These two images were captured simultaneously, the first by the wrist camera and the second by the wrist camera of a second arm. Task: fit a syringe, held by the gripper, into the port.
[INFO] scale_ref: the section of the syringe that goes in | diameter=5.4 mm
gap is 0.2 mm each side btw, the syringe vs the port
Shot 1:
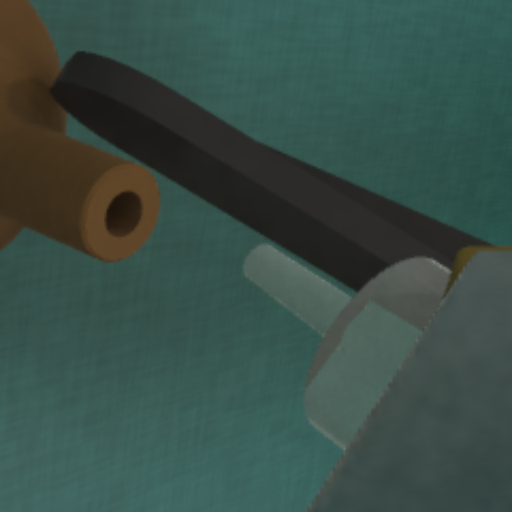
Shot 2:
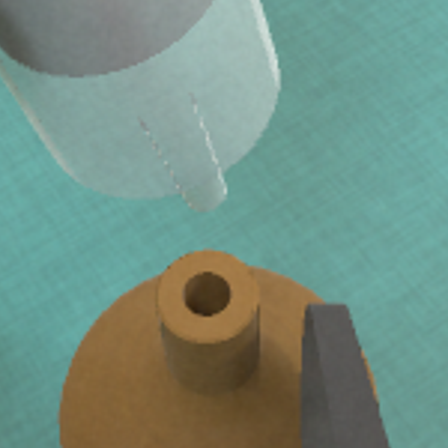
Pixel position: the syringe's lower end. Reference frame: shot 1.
[258, 260]
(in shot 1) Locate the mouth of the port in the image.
[124, 214]
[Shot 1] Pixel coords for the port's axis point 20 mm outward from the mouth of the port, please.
[258, 271]
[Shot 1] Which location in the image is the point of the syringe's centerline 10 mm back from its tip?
[322, 306]
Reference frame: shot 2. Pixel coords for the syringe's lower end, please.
[205, 193]
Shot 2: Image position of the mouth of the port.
[206, 293]
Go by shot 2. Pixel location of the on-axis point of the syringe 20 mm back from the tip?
[153, 80]
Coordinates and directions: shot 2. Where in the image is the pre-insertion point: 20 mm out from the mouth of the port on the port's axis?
[197, 205]
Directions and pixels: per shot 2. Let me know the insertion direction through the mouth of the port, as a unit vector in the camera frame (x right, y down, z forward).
[0.04, 0.53, 0.84]
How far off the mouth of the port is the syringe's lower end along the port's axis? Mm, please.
20 mm
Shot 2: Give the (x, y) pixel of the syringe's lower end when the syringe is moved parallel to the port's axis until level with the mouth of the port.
[213, 283]
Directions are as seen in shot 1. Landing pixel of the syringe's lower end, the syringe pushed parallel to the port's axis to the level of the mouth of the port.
[121, 203]
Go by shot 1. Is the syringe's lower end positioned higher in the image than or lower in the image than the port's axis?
higher
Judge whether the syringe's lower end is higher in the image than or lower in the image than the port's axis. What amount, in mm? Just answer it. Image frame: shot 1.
1 mm higher
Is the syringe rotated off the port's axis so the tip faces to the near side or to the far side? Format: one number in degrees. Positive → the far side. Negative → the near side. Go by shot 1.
0
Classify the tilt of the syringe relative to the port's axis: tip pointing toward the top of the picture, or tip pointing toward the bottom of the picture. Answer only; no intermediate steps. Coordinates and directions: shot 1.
up
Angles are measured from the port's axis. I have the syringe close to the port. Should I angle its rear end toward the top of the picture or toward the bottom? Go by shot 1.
Top
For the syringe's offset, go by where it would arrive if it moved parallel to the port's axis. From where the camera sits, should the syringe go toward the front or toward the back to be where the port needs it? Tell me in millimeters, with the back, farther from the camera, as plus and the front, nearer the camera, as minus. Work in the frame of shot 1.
+1 mm
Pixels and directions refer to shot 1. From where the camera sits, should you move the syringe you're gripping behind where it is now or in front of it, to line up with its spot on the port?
Behind
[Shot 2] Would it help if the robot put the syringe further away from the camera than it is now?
No
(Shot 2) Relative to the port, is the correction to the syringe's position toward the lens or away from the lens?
Toward the lens
